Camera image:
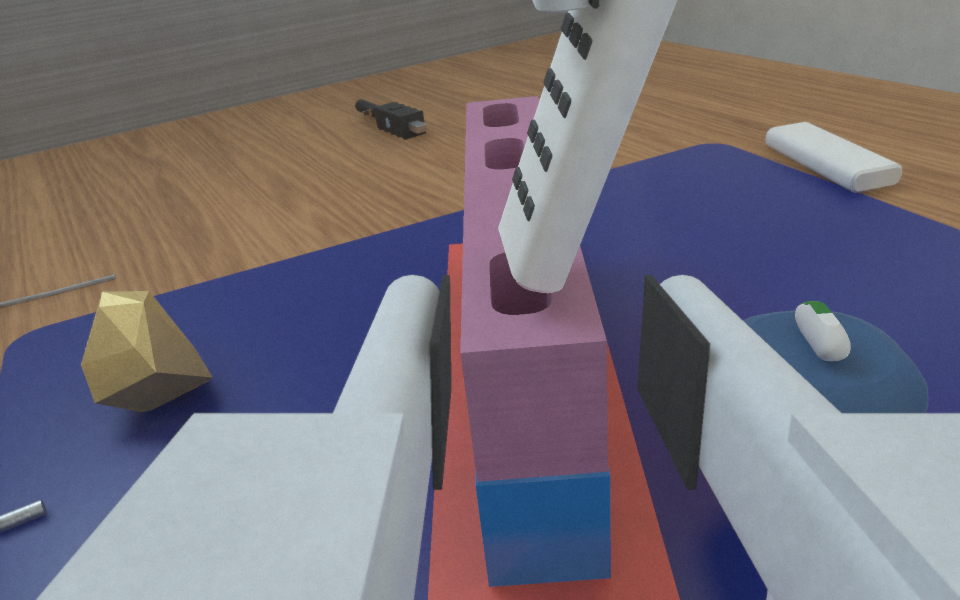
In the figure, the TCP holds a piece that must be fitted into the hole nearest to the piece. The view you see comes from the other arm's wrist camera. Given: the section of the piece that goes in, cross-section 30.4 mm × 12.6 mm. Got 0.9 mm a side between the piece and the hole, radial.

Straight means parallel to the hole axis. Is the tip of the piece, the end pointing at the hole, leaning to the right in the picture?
No
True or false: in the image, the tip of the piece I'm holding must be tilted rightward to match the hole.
True
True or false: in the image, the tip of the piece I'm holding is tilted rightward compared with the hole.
False
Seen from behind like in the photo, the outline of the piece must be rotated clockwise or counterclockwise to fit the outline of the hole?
clockwise
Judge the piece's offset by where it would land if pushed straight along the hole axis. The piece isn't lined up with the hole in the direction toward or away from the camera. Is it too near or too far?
Too near
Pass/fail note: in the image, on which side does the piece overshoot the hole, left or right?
Right
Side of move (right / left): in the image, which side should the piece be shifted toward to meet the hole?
Left
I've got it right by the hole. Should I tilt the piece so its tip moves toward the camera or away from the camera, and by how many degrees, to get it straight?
Tip toward the camera, 2.3°
